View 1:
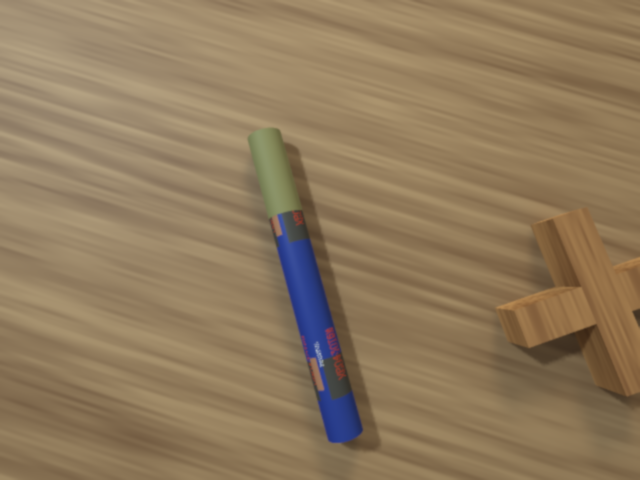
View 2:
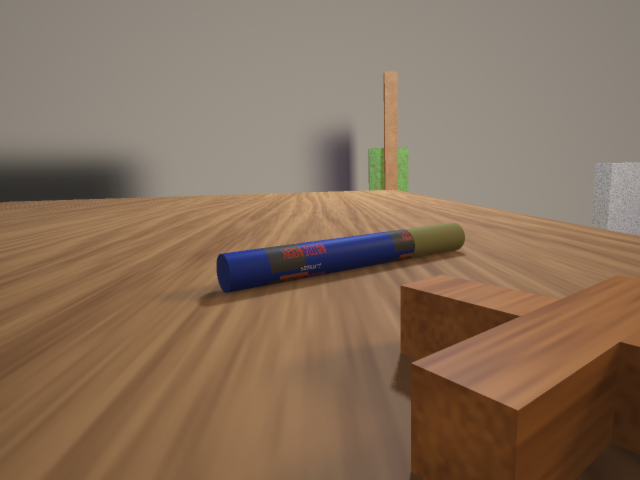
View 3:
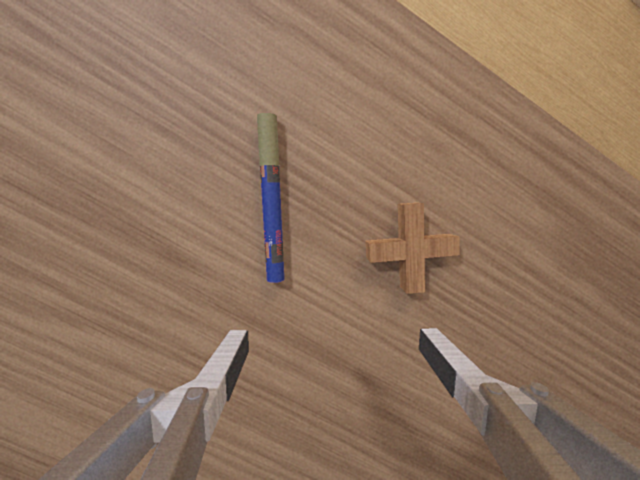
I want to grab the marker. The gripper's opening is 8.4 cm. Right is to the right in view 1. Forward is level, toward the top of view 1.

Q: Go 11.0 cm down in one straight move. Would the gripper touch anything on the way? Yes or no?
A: Yes
